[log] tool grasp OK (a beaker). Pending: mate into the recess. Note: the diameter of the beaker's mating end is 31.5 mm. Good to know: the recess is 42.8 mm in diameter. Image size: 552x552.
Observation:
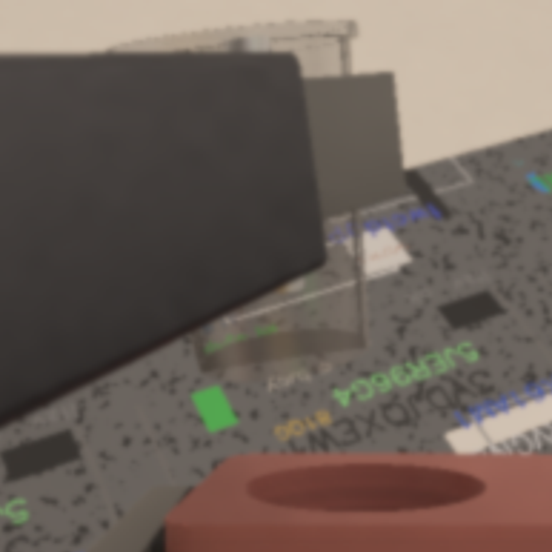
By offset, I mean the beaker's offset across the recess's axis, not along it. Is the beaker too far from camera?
Yes
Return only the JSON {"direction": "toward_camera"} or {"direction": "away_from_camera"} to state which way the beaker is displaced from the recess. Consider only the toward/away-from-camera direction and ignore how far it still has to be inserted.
{"direction": "away_from_camera"}
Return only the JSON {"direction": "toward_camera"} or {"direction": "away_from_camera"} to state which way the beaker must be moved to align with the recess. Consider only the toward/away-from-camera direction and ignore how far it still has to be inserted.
{"direction": "toward_camera"}
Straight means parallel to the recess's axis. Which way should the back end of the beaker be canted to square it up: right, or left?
It should be canted right.
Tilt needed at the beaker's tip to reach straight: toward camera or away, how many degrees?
Toward, 11.3°
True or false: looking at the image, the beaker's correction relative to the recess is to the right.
True
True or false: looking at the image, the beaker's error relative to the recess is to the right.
False
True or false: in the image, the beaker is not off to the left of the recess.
False
